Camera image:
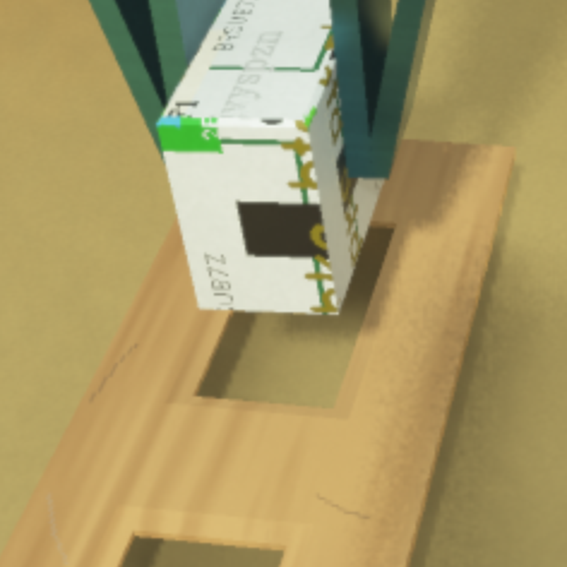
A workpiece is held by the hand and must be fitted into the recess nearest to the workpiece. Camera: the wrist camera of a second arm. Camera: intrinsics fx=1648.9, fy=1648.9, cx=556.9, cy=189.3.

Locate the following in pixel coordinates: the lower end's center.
(307, 218)

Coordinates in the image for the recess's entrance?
(300, 298)

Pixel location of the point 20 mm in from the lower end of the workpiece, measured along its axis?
(275, 35)

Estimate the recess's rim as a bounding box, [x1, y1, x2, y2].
[191, 208, 396, 403]

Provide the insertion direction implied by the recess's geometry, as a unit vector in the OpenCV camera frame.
[0.00, 0.80, 0.59]

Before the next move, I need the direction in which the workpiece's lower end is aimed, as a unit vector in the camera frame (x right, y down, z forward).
[0.05, 0.81, 0.59]

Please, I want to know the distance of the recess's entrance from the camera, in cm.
17.2 cm

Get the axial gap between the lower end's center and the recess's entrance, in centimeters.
1.57 cm

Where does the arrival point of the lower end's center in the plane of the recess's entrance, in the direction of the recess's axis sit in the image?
(321, 343)

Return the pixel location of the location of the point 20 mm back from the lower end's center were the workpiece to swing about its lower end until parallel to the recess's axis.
(285, 35)

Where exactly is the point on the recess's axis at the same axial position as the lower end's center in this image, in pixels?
(285, 175)

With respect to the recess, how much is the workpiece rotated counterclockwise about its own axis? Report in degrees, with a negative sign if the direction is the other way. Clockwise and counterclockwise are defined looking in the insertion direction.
+1

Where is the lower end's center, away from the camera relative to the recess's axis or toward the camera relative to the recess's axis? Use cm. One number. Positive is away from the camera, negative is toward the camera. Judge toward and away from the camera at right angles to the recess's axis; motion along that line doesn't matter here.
-0.74

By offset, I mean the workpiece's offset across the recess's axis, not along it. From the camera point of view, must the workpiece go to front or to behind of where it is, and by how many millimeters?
To behind, 7.4 mm

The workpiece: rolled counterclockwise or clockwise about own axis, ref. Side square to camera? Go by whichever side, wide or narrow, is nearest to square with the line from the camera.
Clockwise

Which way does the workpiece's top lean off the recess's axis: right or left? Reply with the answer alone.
Left

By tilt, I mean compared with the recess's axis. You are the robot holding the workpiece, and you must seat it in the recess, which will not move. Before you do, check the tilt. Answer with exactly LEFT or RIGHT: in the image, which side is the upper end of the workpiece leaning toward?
LEFT

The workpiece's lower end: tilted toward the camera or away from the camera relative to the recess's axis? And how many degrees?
Toward, 1°
